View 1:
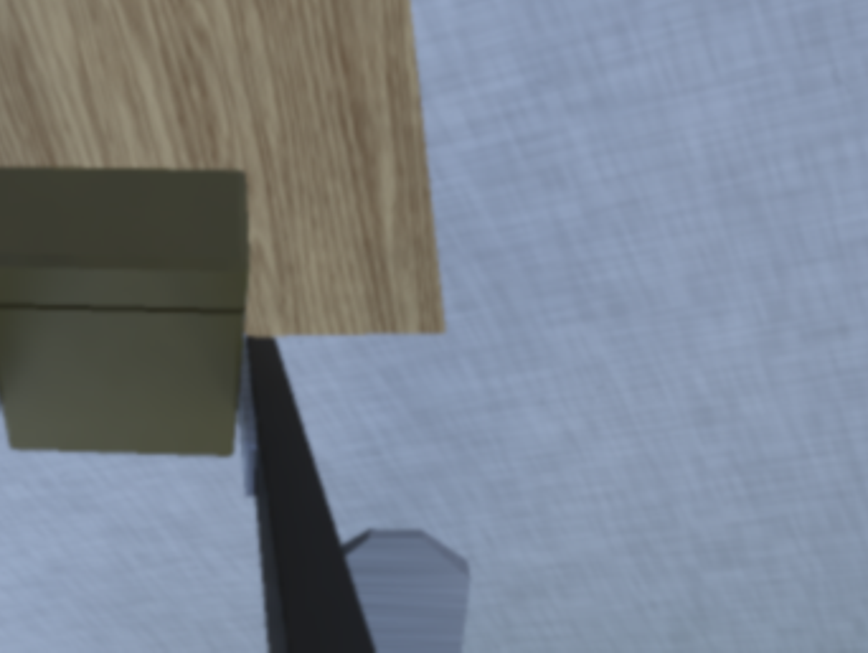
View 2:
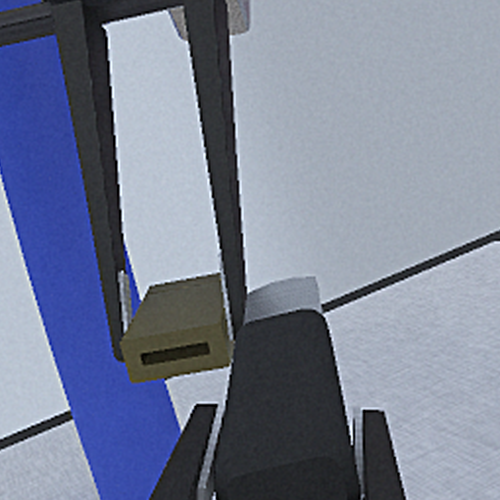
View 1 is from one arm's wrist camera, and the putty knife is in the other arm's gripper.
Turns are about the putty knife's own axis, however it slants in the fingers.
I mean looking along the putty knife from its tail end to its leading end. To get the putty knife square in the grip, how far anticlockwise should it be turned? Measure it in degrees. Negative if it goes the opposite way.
-15
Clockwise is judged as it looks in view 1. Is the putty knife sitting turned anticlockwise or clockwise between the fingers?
clockwise
